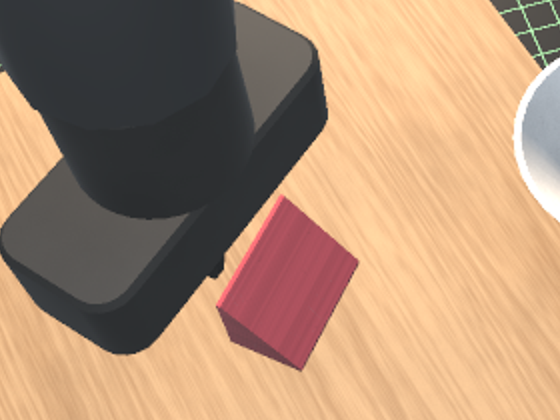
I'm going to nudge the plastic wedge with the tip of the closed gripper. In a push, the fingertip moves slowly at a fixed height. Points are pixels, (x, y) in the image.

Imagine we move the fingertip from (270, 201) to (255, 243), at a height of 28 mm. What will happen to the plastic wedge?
It slides along with almost no turn.
